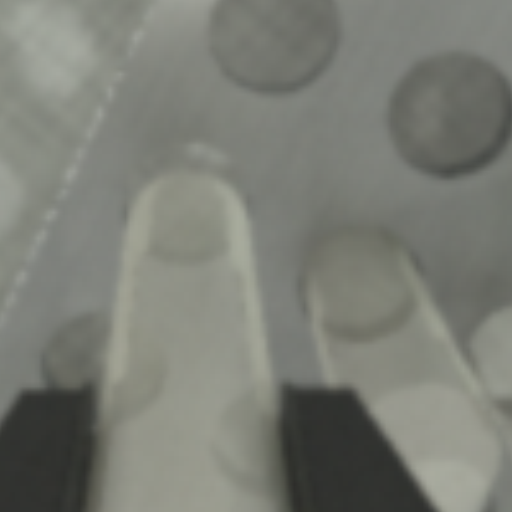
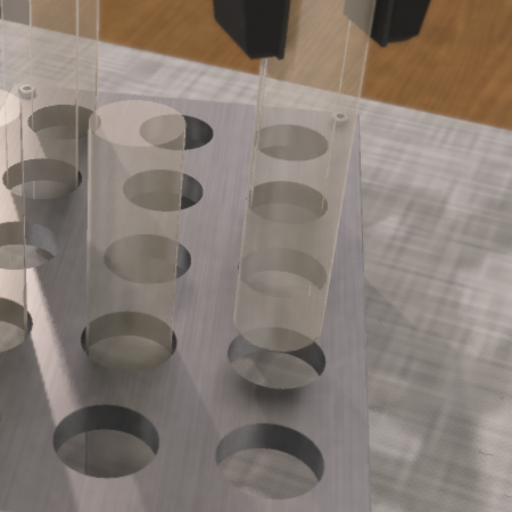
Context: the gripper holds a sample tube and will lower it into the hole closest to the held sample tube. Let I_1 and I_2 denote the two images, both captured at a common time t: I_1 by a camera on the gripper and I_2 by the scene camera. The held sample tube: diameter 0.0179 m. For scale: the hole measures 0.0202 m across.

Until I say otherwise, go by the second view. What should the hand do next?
It's lined up and straight, so slide it straight in.
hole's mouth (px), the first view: (186, 205)
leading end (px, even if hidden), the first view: (187, 227)
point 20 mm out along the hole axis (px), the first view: (186, 251)
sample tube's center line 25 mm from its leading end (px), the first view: (188, 291)
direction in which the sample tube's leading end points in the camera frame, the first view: [-0.02, -0.21, 0.98]
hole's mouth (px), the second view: (276, 356)
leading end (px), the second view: (277, 326)
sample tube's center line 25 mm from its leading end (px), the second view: (291, 223)
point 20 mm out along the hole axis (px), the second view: (287, 277)
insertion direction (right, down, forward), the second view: [-0.02, 0.80, 0.60]
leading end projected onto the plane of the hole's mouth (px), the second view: (273, 354)
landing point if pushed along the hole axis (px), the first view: (187, 211)
